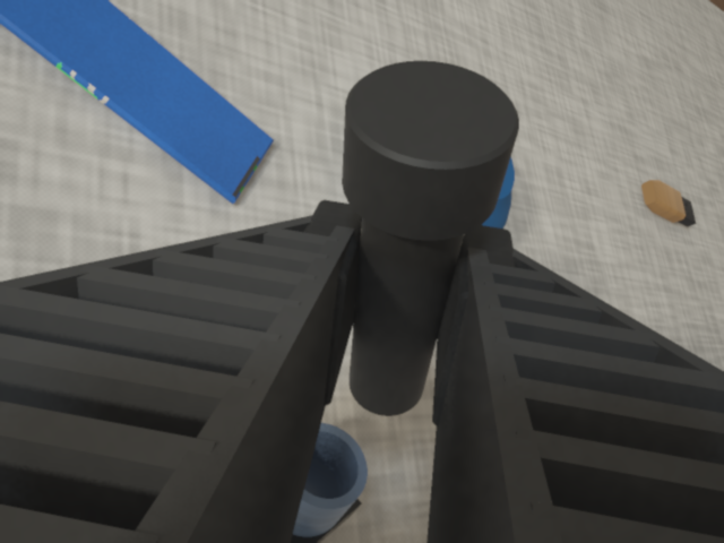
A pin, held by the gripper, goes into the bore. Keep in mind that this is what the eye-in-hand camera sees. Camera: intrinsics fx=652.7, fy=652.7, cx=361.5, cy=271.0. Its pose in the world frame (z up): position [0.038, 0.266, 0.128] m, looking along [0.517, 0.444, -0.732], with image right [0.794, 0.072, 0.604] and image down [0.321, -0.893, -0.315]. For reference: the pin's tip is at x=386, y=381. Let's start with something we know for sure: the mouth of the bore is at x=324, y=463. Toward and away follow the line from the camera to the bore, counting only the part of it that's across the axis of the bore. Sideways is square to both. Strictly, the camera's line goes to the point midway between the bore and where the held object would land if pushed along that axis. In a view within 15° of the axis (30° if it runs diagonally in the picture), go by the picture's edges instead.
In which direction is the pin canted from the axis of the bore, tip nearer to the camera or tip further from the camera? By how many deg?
13° further
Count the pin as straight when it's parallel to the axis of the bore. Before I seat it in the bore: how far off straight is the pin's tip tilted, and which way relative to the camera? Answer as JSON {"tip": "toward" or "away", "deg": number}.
{"tip": "away", "deg": 13}
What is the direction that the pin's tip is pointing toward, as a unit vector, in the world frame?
[0.56, -0.24, -0.80]
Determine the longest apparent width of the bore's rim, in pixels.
73
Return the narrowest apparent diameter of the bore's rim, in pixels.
62
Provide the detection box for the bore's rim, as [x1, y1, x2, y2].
[290, 431, 358, 498]
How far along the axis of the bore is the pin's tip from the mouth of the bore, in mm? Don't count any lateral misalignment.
30.5 mm
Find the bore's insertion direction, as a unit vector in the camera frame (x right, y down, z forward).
[-0.37, 0.65, 0.66]
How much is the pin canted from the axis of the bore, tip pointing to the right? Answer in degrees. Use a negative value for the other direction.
13
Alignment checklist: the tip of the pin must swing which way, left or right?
left
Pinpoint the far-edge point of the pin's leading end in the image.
x=403, y=354
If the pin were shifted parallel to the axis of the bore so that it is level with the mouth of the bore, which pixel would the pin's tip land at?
x=326, y=464
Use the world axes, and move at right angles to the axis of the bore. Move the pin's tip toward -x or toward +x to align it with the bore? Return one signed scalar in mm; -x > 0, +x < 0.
0.3
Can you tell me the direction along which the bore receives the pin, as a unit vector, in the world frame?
[0.26, -0.31, -0.91]
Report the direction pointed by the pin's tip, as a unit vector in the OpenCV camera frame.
[-0.06, 0.64, 0.77]
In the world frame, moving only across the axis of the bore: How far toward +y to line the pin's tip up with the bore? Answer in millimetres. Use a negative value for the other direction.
0.1
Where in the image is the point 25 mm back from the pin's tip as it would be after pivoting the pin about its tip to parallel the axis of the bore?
x=455, y=287
